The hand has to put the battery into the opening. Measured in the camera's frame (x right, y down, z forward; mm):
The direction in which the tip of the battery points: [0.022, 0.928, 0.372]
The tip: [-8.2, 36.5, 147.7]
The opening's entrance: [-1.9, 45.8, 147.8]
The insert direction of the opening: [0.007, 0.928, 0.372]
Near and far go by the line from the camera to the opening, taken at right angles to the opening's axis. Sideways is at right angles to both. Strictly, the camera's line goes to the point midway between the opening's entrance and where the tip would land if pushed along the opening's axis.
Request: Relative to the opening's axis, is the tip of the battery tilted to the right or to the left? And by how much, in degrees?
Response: 1 degree right

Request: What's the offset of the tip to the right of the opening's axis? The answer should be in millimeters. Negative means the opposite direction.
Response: -6.1

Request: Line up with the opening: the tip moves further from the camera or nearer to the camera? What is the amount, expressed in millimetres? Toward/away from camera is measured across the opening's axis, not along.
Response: 3.6 mm nearer
